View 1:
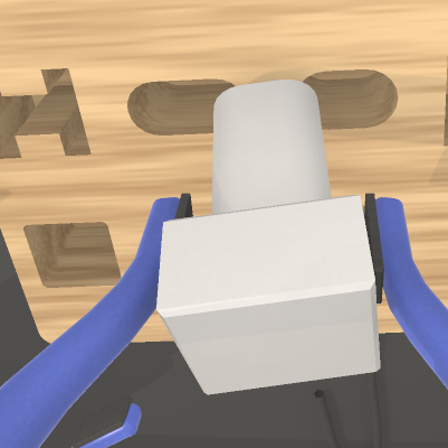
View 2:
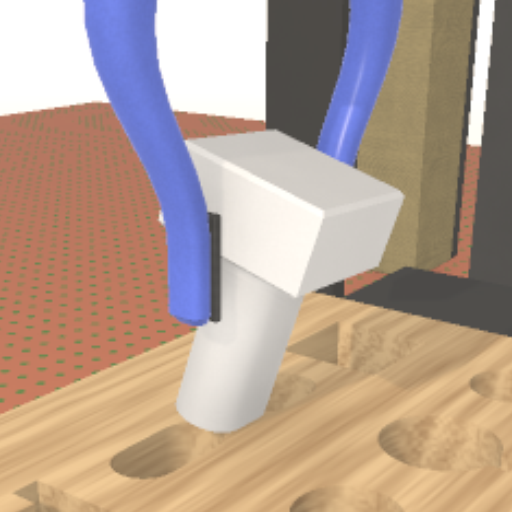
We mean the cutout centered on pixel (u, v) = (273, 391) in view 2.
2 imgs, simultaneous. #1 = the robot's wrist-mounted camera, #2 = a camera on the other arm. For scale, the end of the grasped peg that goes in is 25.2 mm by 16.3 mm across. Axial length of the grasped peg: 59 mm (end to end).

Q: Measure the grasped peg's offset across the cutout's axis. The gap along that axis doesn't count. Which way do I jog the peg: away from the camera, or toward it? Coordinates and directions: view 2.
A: away
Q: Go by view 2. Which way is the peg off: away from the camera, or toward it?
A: toward
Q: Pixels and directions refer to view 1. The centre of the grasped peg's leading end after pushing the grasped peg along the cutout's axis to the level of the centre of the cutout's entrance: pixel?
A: (266, 100)
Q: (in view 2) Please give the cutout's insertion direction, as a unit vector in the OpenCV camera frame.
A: [-0.01, 0.91, 0.42]
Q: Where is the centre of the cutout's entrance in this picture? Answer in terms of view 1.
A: (346, 100)
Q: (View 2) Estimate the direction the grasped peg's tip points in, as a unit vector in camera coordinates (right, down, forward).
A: [-0.29, 0.82, 0.49]
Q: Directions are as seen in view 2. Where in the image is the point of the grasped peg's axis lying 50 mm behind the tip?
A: (283, 208)
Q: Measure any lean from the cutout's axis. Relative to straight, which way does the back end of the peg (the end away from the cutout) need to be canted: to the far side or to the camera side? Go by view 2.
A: Far side
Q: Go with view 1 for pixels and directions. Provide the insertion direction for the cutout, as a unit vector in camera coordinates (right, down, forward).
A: [0.00, -0.48, 0.88]
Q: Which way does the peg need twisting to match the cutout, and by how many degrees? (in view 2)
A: Clockwise, 3°
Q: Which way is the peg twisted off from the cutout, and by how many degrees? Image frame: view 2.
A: Counterclockwise, 3°
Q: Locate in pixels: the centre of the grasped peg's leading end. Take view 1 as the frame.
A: (266, 106)
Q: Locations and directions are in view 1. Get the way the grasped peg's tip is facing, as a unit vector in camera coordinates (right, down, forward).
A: [-0.10, -0.70, 0.71]
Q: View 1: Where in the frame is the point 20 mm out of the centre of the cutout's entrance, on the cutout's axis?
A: (349, 145)
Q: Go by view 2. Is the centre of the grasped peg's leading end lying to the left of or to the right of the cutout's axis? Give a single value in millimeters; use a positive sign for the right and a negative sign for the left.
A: -13
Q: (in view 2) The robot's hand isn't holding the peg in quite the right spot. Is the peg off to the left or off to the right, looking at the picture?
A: It's off to the left.
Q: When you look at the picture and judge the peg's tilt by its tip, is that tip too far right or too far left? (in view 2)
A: The tip is too far left.
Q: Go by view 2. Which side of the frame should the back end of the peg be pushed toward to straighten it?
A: Left
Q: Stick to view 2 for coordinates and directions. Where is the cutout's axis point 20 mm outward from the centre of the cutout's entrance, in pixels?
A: (274, 315)
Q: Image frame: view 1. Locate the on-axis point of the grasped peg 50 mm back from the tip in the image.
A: (277, 298)
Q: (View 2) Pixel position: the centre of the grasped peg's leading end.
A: (221, 406)
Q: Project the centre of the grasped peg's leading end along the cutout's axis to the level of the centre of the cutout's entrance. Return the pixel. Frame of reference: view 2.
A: (221, 417)
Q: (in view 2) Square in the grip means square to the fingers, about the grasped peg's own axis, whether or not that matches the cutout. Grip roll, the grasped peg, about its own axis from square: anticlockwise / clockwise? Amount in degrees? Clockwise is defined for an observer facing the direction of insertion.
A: Anticlockwise, 6 degrees
